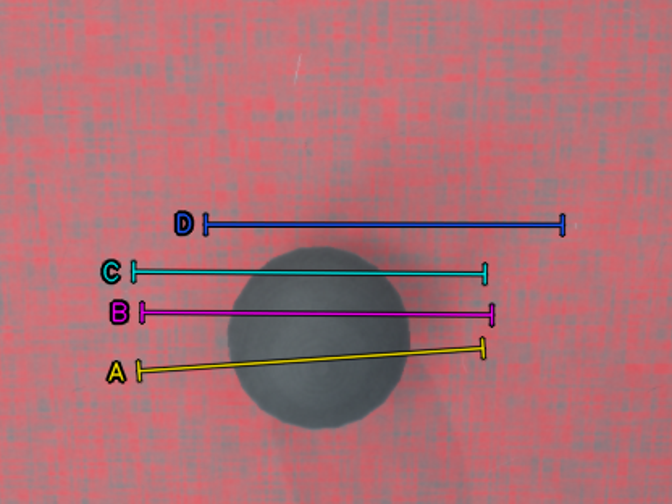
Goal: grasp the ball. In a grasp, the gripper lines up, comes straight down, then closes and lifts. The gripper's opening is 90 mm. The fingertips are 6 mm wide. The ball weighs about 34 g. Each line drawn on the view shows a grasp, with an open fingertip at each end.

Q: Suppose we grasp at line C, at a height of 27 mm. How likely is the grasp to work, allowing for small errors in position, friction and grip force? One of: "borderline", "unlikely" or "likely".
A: unlikely
